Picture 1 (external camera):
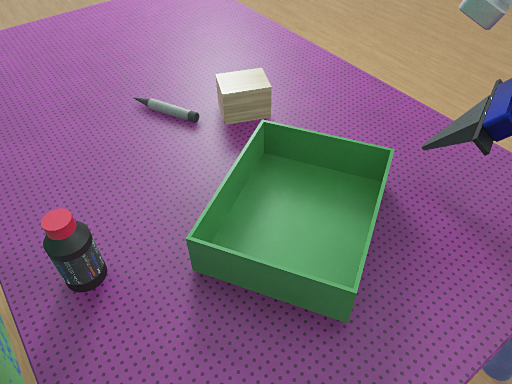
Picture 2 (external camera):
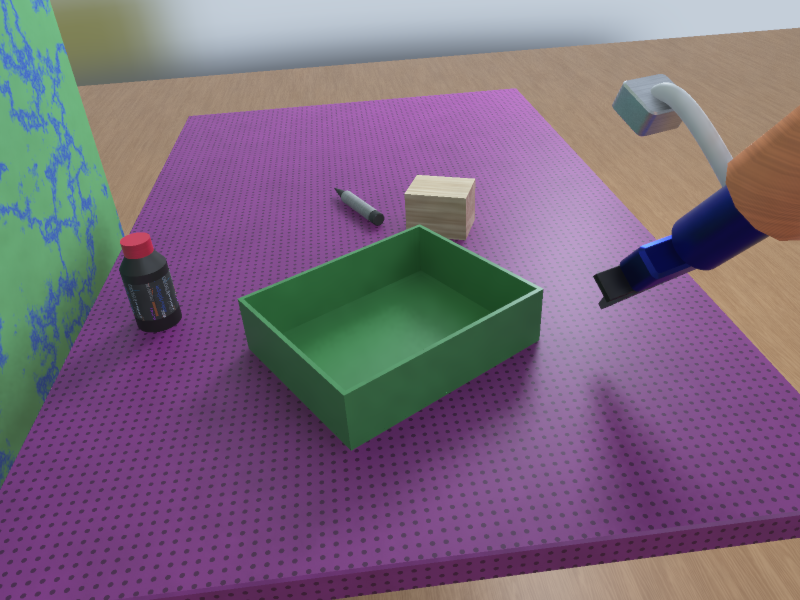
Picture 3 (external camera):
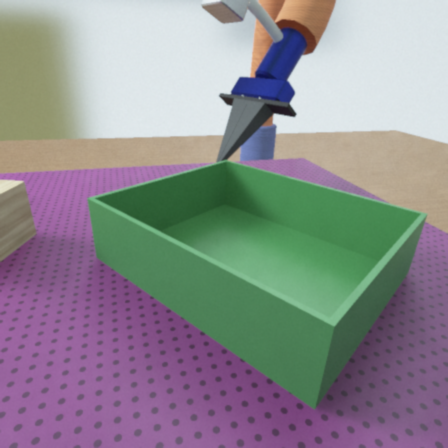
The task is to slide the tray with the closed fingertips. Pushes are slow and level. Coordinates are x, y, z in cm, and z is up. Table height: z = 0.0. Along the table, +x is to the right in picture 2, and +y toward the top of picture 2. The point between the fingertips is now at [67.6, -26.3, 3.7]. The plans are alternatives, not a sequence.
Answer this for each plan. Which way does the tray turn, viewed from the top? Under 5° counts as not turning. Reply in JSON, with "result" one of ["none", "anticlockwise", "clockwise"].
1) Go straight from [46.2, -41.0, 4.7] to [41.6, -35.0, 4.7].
{"result": "clockwise"}
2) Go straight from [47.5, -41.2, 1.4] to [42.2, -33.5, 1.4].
{"result": "clockwise"}
